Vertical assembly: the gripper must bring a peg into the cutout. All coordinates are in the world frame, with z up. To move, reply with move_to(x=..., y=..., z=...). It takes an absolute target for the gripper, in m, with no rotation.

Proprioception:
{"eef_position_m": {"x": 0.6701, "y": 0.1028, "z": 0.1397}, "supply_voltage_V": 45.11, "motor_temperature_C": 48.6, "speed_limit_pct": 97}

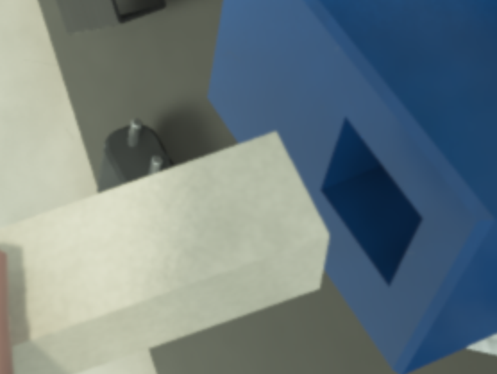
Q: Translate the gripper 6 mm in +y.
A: move_to(x=0.6701, y=0.1088, z=0.1397)
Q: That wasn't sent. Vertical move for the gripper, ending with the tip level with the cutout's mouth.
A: move_to(x=0.6701, y=0.1028, z=0.1290)
